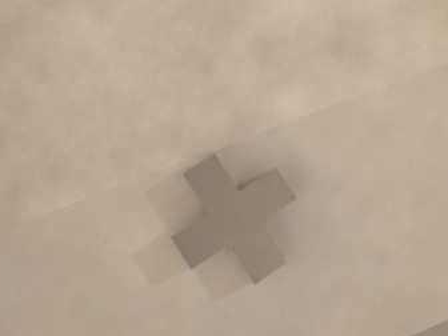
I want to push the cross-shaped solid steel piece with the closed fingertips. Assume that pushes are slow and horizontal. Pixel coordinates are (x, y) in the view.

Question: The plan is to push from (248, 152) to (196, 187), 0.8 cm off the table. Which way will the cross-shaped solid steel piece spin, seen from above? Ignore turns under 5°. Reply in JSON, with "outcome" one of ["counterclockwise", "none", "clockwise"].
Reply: {"outcome": "counterclockwise"}
